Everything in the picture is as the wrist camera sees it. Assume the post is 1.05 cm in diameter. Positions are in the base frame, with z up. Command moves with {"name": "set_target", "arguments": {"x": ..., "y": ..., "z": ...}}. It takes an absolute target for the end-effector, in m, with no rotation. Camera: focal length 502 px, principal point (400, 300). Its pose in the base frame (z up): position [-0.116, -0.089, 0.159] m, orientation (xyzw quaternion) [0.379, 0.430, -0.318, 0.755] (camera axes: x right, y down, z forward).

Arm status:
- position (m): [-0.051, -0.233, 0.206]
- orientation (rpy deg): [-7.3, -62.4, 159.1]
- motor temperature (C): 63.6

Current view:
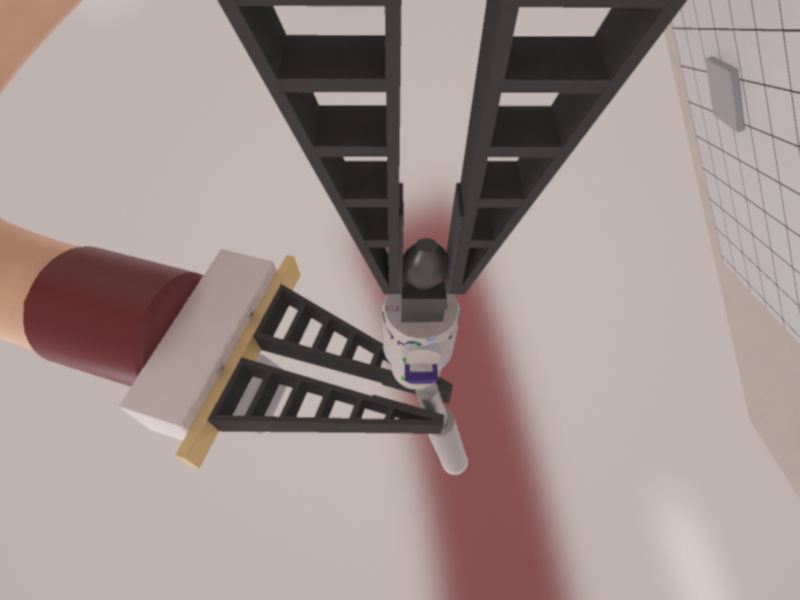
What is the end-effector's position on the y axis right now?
-0.233

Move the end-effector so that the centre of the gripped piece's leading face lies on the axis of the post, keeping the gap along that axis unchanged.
{"name": "set_target", "arguments": {"x": -0.050, "y": -0.231, "z": 0.205}}
